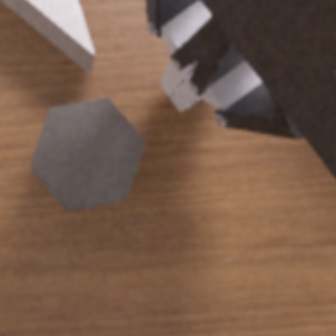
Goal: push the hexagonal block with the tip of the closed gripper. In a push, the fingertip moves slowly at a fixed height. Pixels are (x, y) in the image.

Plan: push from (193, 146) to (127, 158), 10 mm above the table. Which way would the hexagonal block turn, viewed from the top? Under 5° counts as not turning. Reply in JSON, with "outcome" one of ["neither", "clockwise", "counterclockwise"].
{"outcome": "neither"}
